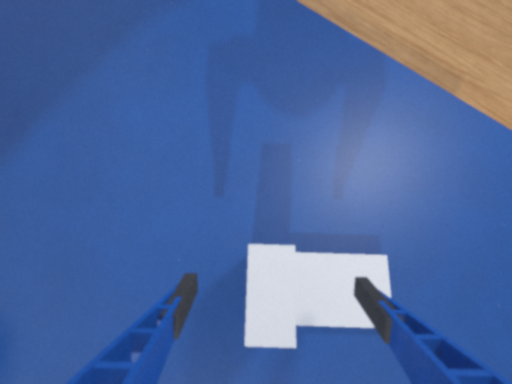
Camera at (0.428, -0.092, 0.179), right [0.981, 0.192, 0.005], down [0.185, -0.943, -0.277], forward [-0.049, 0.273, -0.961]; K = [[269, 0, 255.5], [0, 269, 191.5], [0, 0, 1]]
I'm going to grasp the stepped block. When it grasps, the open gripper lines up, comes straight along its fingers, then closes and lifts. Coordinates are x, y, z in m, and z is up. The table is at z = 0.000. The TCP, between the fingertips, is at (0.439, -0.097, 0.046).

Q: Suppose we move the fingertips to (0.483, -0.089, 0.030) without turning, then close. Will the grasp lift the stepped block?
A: No.

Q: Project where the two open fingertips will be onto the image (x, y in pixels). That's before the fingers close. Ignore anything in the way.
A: (288, 283) and (427, 286)
